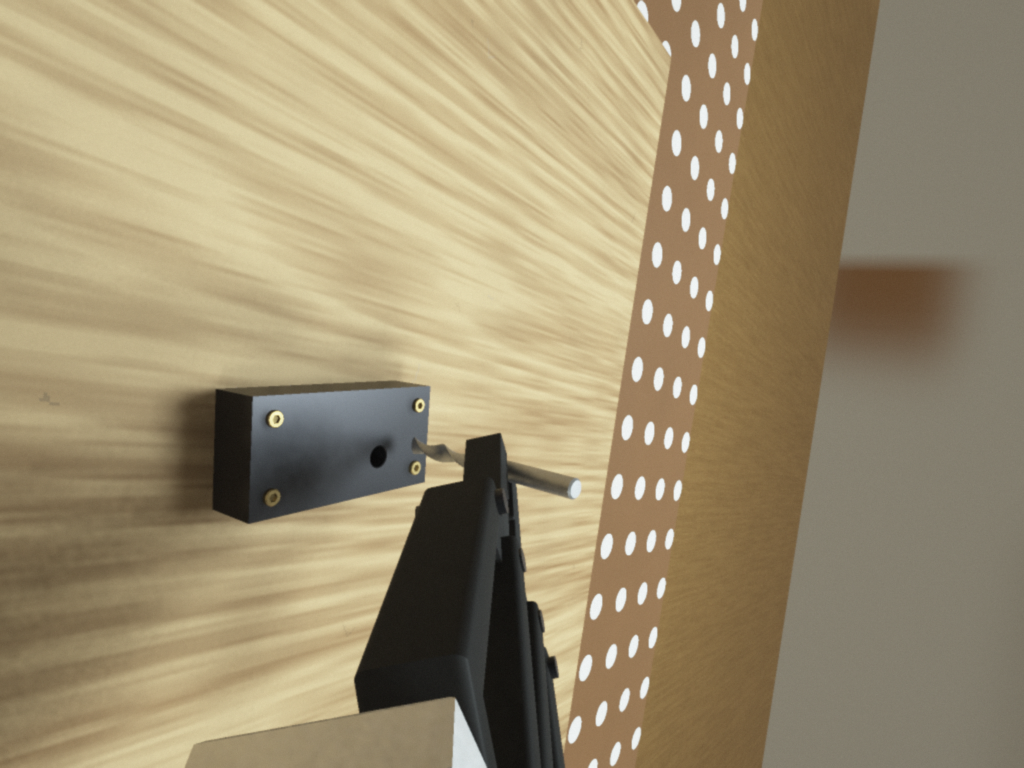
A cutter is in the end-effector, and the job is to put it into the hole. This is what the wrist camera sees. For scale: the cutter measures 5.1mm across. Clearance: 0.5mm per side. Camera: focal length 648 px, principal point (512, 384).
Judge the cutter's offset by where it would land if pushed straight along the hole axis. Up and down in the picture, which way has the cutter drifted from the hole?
Up
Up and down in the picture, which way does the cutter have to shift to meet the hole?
Down
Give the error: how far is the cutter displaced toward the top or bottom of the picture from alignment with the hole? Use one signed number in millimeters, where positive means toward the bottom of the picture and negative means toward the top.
-5.4 mm
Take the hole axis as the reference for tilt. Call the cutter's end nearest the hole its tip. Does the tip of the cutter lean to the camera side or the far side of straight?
It leans to the far side, by 6°.
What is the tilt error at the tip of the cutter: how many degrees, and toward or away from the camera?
6° away from the camera
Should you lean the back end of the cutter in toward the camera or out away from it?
away
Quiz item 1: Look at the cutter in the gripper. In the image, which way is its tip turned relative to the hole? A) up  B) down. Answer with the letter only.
A
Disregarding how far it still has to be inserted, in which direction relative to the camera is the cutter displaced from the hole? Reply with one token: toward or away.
away
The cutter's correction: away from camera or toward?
Toward the camera.
